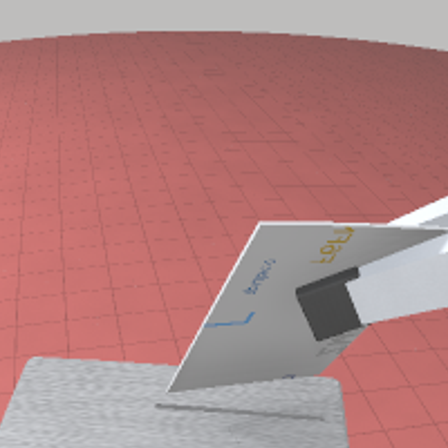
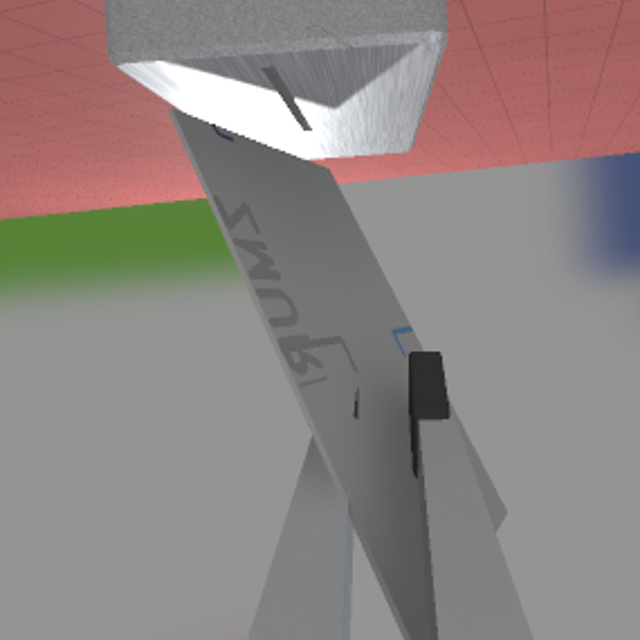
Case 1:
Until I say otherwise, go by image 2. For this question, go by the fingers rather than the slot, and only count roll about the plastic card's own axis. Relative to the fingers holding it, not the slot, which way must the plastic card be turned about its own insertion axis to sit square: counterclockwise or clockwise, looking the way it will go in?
Clockwise

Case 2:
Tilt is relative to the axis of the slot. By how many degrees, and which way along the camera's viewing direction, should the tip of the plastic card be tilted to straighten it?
19.4° toward the camera

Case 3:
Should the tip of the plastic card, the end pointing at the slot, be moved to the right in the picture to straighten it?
Yes

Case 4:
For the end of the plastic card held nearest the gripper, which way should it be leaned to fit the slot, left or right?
left

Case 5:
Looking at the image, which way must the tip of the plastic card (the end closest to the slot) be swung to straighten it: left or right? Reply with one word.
right

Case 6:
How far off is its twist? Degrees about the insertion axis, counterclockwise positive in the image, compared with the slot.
+21.6

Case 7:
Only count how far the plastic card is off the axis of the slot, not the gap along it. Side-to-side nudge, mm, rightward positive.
6.2 mm
